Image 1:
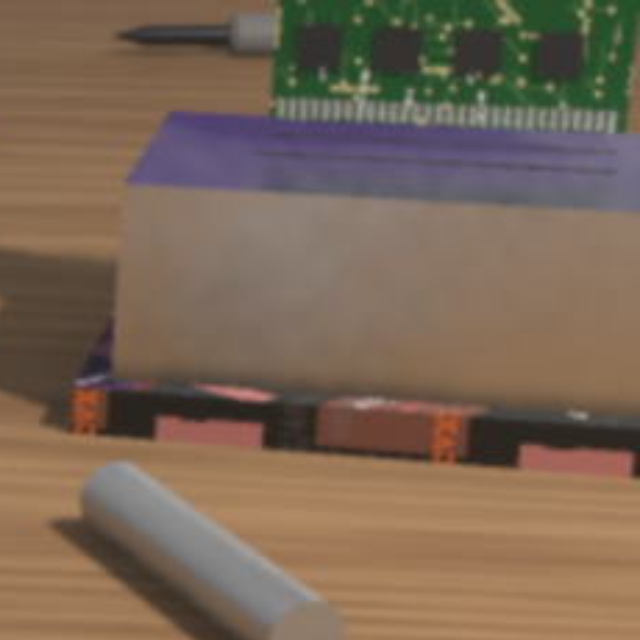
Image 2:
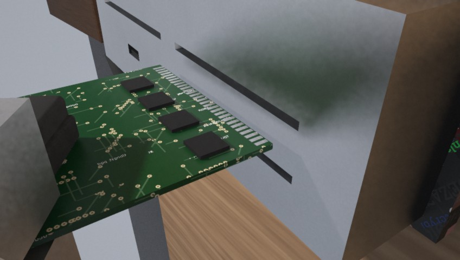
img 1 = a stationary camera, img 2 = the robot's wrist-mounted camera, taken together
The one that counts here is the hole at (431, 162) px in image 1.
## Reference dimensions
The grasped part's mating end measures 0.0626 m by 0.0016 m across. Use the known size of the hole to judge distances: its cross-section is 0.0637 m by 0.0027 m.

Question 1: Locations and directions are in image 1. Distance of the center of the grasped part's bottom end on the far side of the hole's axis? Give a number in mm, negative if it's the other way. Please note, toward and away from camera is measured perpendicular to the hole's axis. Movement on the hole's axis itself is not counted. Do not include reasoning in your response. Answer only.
5.8
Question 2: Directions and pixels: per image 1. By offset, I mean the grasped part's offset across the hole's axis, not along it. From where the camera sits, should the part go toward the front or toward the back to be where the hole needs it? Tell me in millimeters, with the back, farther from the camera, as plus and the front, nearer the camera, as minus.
-5.8 mm
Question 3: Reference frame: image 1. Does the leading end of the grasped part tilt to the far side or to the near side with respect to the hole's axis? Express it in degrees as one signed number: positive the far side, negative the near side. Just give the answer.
0
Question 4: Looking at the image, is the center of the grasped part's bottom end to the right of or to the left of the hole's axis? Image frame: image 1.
right
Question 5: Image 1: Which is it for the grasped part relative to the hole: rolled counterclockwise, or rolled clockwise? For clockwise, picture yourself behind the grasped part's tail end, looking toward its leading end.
counterclockwise
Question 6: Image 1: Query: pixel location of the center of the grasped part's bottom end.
(445, 125)
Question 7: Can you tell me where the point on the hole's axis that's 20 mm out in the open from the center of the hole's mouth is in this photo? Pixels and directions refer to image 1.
(441, 52)
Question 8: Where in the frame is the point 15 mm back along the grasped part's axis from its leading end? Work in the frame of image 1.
(452, 43)
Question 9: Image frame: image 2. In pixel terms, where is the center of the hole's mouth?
(224, 78)
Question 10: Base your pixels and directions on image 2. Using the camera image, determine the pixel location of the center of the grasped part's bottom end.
(206, 98)
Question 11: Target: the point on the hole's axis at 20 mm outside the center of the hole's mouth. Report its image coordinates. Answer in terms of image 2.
(162, 95)
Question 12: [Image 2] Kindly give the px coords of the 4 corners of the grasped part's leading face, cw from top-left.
(161, 65), (270, 141), (270, 146), (162, 69)
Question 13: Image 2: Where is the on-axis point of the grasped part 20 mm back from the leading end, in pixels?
(143, 117)
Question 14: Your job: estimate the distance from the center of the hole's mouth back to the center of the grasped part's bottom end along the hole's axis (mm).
5.6
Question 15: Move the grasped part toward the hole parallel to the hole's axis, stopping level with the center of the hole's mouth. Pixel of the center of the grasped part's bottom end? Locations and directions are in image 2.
(221, 93)
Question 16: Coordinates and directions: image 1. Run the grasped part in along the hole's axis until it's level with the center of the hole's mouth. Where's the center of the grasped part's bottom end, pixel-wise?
(442, 155)
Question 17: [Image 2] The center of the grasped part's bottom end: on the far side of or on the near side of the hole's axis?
far side
